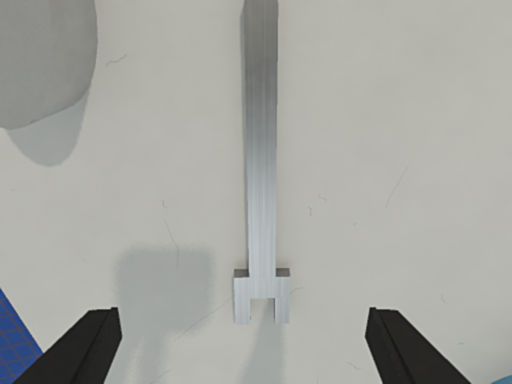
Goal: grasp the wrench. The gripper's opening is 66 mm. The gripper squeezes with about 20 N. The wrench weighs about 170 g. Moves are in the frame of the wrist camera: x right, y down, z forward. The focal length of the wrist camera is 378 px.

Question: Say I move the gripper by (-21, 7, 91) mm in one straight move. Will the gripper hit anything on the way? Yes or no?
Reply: No
